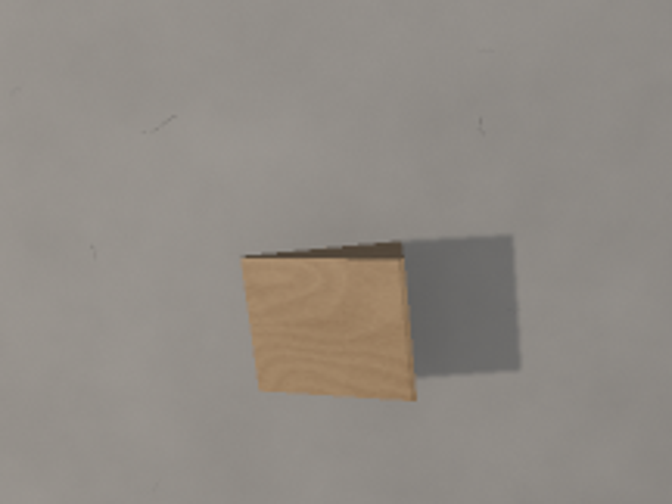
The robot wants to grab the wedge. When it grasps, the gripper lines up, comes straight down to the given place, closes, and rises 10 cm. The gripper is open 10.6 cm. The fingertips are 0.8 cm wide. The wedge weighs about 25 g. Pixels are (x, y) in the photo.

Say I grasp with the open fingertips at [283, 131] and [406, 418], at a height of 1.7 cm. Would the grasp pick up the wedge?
Yes.
